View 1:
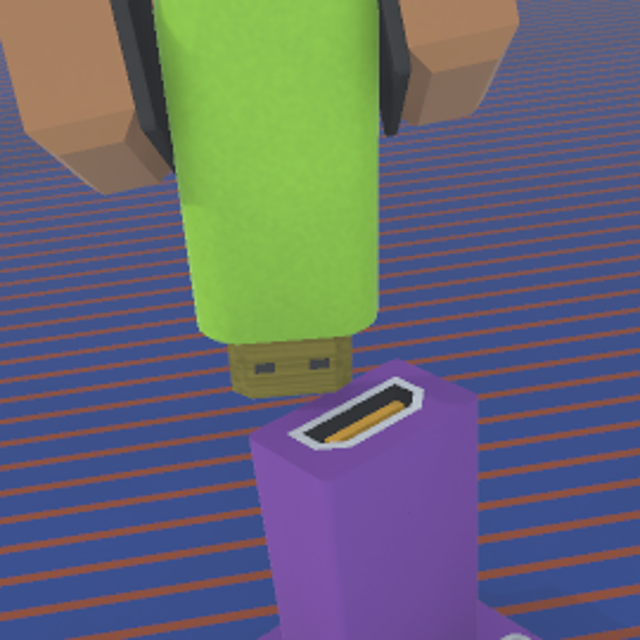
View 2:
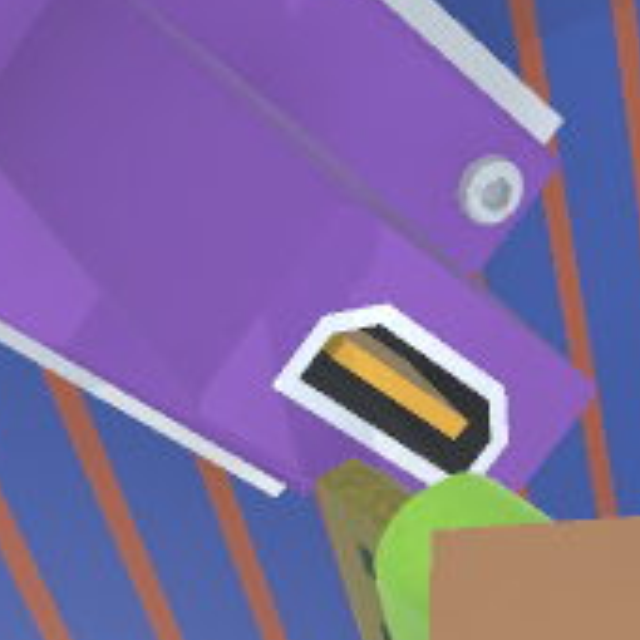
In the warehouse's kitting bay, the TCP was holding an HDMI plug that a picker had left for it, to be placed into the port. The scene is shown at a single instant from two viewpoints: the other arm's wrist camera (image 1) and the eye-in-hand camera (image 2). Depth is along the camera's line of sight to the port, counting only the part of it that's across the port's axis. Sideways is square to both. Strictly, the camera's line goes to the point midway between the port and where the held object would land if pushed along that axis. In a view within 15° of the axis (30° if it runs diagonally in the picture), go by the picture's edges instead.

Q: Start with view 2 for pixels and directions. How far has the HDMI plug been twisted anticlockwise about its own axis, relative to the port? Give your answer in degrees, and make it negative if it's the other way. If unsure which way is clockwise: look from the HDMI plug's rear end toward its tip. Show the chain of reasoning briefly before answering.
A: Across its tip, its midline runs from (340, 571) to (400, 535)
Matched to the port, that would run from (350, 584) to (390, 521)
So it's rolled about 35° clockwise
Answer: -35

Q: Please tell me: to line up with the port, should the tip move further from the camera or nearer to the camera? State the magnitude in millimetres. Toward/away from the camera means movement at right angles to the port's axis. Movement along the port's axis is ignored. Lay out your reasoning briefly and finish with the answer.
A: View 2: tip at (370, 553), port at (409, 397)
View 1: tip at (292, 385), port at (364, 415)
Let g be the gap along the axis, d the offset away from view 2's camera, and s the offset to the right in view 2
s ≈ -7.9 mm
In view 2 it looks 4.8 mm out along the axis: 0.65 g + 0.75 d + 0.04 s = 4.8
In view 1 it looks 4.2 mm out along the axis: 0.85 g - 0.25 d - 0.46 s = 4.2
Solving: g = 2.1 mm, d = 5.0 mm
Answer: 5.0 mm nearer

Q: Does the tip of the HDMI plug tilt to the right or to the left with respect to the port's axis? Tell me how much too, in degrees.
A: 8° left

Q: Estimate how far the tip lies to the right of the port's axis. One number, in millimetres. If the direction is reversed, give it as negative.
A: -7.9
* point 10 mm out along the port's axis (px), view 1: (358, 336)
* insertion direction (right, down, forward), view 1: [0.07, 0.76, 0.64]
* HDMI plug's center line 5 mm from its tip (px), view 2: (417, 589)
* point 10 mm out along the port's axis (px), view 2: (493, 482)
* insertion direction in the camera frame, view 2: [-0.49, -0.60, 0.63]
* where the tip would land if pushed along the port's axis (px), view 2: (355, 535)
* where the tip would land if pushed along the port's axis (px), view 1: (294, 400)
